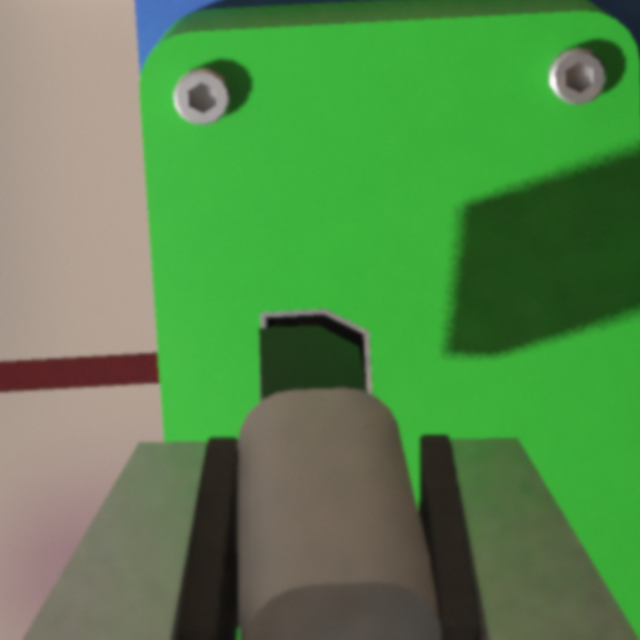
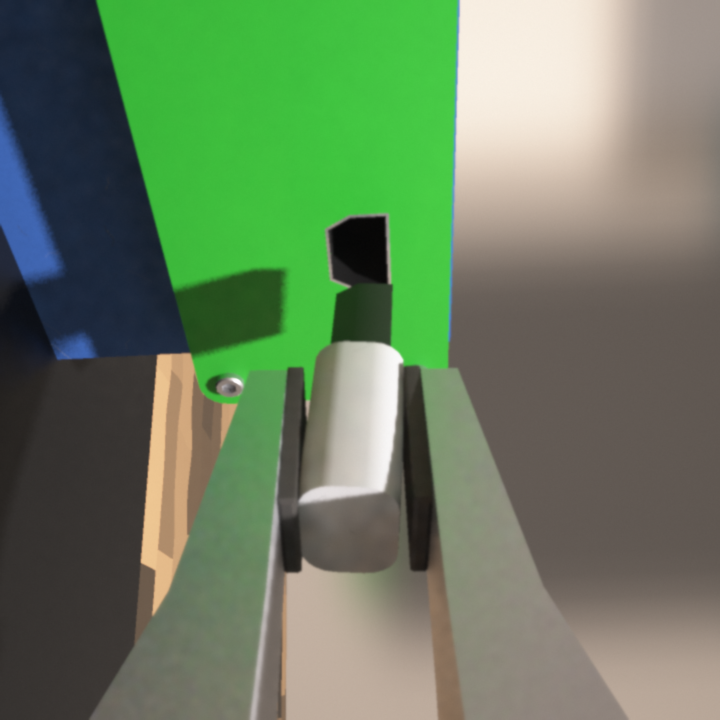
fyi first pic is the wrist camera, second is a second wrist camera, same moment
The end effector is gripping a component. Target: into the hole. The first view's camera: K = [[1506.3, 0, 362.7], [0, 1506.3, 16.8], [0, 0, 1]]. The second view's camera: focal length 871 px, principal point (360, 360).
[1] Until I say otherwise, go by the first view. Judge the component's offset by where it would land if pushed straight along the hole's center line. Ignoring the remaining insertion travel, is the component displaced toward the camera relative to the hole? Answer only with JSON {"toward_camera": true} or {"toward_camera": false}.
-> {"toward_camera": true}
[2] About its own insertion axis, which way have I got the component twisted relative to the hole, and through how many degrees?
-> Clockwise, through 2.8 degrees.
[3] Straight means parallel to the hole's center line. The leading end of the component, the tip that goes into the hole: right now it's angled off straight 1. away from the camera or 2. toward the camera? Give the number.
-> 2
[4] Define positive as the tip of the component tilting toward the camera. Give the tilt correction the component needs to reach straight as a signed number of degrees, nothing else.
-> -3.9
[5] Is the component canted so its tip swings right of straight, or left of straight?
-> Left
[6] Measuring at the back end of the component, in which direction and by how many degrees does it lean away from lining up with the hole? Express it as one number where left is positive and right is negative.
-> -3.6°
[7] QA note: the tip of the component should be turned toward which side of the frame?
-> Right
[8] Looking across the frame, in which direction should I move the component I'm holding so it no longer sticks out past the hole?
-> To the right.
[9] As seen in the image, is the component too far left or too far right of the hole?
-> Too far left
